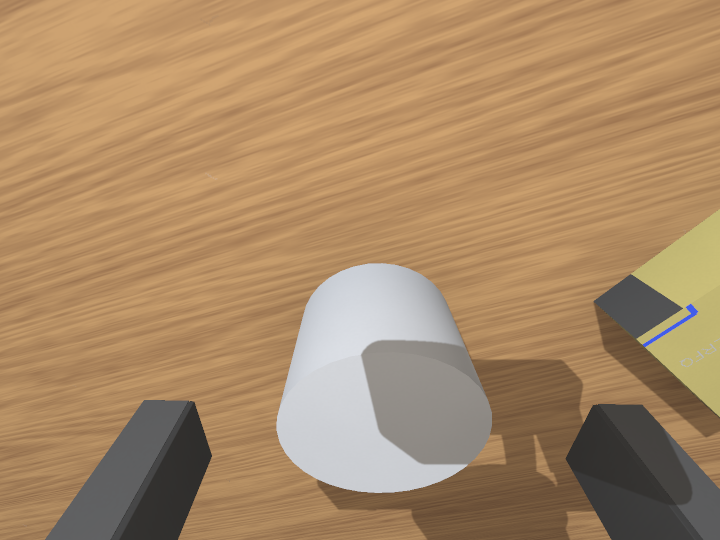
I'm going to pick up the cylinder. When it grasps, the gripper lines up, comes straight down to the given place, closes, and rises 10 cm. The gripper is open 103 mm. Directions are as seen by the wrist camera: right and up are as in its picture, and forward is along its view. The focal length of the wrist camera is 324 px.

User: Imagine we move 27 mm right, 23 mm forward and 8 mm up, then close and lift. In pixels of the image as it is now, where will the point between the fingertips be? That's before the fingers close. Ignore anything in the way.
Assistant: (462, 373)

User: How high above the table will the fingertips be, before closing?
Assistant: 23 mm

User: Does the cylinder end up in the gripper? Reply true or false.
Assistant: false
